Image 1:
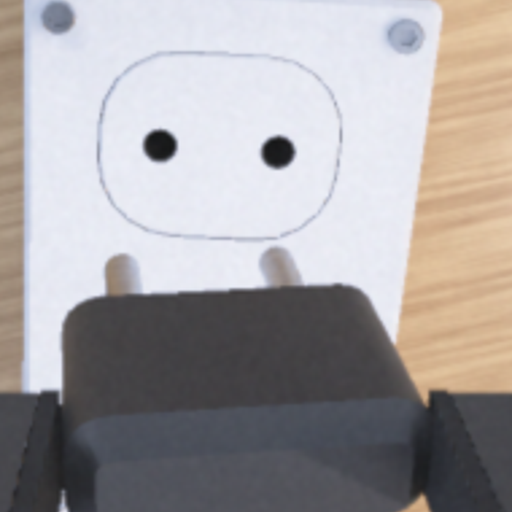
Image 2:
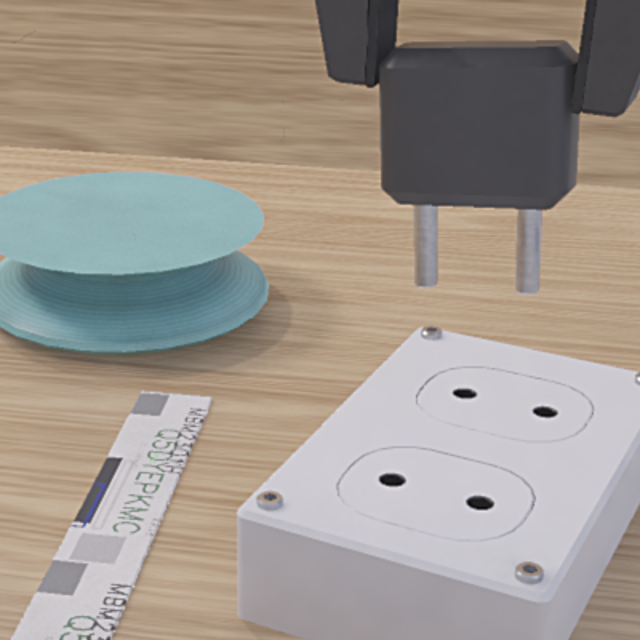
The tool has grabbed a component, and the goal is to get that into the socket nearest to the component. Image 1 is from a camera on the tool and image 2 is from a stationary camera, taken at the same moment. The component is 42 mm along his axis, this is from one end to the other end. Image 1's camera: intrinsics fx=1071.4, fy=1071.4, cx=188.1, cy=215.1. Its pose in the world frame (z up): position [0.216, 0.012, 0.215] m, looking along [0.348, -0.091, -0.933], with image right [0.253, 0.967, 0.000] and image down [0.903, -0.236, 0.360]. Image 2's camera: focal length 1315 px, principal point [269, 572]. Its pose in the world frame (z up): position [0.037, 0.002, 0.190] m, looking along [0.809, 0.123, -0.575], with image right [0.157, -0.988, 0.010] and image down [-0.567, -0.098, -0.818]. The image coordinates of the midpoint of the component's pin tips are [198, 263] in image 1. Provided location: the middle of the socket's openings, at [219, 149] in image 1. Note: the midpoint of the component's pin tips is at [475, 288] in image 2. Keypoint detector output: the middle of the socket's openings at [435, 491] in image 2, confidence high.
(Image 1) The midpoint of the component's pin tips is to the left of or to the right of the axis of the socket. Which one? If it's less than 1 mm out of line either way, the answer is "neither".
left
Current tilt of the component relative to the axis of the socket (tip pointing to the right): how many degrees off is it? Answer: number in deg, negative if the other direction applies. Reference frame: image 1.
-6
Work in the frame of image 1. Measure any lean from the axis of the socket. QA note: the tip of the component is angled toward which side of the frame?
Left
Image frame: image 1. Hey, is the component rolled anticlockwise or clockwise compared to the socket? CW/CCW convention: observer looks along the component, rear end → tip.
anticlockwise
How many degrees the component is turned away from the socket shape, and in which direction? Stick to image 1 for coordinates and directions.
3° counterclockwise
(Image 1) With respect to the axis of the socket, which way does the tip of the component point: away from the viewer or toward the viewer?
toward
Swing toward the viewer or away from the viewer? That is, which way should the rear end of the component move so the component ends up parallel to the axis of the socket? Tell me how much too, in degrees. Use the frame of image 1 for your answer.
toward, 5°
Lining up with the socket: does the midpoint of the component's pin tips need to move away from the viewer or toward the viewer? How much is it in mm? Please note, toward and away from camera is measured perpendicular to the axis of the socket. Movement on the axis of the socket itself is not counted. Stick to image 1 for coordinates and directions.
toward, 0.6 mm
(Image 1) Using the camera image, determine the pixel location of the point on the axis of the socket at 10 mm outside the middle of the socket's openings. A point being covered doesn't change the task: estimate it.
[220, 169]
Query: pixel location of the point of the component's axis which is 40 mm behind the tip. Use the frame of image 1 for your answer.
[252, 475]
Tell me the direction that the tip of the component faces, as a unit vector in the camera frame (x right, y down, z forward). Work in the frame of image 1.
[-0.11, -0.43, 0.89]
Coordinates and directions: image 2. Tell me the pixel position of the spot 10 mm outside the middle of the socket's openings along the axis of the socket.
[439, 448]
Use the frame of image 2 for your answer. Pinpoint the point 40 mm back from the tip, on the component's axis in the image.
[479, 56]
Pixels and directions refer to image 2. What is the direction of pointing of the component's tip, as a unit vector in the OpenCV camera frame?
[0.06, 0.88, 0.47]
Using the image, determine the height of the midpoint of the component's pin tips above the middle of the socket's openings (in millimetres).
43.9 mm
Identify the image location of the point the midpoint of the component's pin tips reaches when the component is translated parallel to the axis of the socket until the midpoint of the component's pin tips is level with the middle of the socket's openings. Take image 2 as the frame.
[454, 493]
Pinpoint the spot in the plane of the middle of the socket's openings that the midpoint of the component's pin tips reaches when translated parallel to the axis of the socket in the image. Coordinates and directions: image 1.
[196, 154]
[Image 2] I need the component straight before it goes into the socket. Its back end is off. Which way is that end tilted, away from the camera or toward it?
Away from the camera.
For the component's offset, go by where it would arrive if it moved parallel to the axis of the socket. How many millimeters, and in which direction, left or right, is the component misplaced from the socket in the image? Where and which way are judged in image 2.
3.7 mm, right
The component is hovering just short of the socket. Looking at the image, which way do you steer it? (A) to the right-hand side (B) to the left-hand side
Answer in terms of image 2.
B
